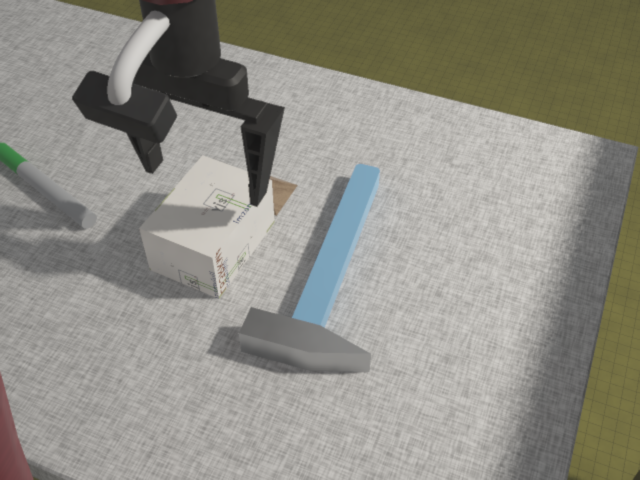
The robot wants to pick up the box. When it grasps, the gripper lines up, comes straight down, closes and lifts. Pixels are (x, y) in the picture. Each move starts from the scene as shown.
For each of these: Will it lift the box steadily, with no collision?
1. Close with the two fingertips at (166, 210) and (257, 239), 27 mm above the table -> Yes.
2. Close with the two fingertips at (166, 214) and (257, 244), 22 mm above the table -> Yes.
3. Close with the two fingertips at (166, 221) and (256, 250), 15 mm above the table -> Yes.
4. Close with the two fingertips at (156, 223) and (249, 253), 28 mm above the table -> Yes.
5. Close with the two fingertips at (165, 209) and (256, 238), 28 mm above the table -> Yes.
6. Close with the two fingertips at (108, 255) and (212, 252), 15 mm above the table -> No.
